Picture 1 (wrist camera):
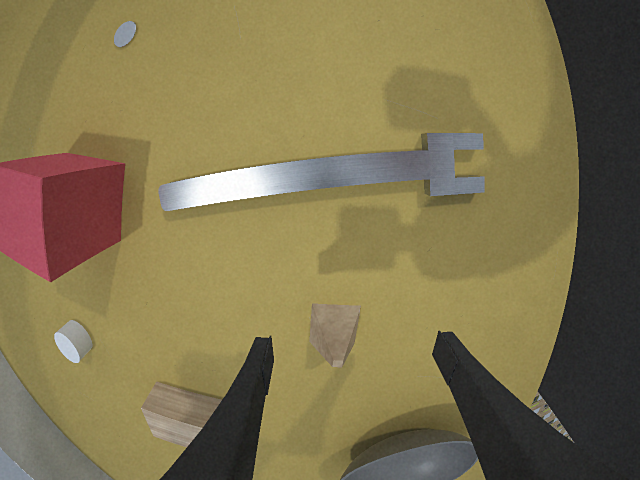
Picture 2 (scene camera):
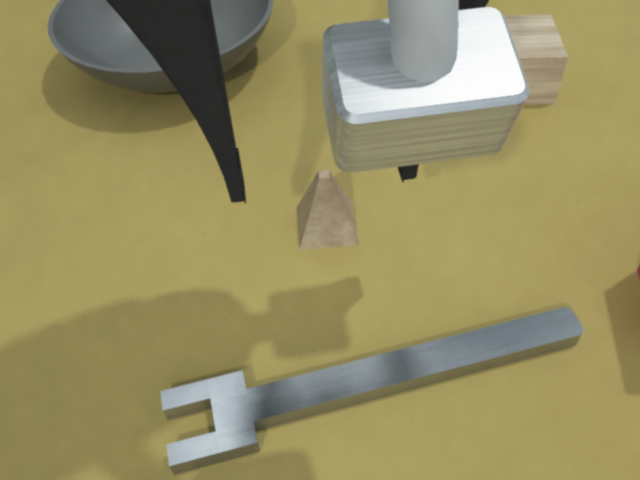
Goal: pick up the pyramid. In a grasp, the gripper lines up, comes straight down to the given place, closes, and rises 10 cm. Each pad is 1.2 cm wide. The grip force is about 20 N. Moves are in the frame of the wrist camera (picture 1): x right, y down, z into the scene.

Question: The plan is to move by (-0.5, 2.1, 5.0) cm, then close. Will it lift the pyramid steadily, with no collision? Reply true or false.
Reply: true

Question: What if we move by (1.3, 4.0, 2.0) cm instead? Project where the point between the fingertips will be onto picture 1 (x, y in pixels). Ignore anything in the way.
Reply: (374, 404)

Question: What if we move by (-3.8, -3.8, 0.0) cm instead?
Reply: (252, 245)

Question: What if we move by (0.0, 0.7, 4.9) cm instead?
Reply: (345, 327)
